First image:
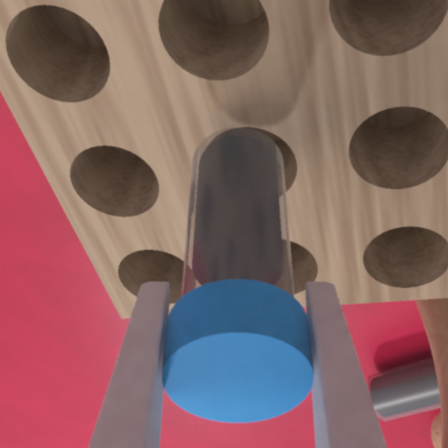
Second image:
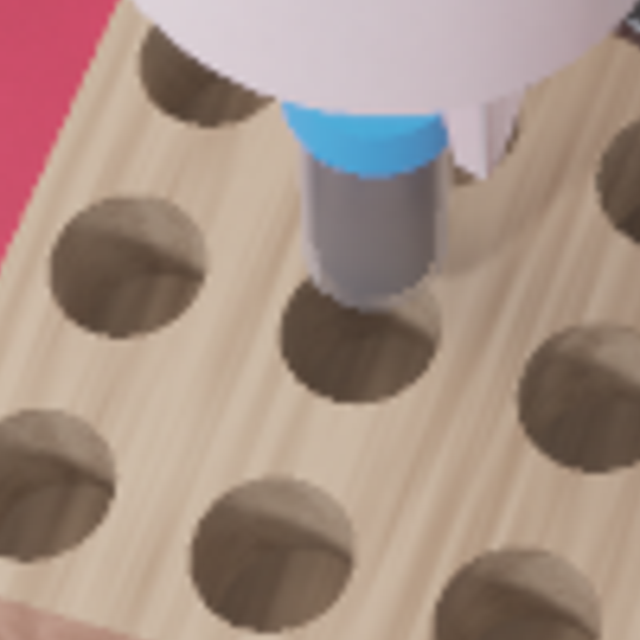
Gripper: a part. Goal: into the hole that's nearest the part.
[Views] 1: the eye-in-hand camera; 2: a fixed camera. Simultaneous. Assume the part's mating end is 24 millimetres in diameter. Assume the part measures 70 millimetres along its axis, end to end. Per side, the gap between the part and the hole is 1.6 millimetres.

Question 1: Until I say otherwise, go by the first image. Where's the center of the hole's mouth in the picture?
[249, 167]
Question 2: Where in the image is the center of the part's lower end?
[237, 164]
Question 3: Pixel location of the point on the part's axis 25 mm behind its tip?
[237, 227]
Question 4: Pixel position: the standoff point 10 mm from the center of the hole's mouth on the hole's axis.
[246, 189]
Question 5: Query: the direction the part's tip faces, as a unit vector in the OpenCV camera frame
[0.00, -0.71, 0.71]
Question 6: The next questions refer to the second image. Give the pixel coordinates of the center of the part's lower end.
[374, 245]
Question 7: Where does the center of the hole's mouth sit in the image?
[360, 330]
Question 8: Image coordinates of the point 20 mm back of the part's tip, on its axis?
[374, 193]
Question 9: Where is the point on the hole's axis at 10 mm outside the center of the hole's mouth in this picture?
[353, 303]
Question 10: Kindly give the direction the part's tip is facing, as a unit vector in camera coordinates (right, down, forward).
[-0.05, 0.44, 0.89]
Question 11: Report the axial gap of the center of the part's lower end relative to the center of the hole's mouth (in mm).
12
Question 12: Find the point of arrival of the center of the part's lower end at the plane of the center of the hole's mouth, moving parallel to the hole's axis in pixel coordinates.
[381, 278]
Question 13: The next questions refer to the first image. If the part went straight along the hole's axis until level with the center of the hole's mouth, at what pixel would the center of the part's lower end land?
[242, 138]
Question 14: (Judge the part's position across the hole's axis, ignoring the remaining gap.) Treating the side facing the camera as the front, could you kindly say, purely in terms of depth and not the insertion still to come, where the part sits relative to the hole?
In front of it
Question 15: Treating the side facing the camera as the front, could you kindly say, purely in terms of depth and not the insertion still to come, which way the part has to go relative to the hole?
Toward the back
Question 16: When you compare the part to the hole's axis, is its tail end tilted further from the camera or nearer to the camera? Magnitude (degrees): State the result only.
2.3° nearer
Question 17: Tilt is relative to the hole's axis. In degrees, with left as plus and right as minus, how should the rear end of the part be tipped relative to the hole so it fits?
+6.2°
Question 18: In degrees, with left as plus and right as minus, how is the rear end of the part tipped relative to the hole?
-6.2°
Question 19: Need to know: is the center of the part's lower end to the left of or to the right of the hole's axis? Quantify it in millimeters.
3 mm left
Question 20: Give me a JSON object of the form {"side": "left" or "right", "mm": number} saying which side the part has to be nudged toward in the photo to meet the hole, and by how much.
{"side": "right", "mm": 3}
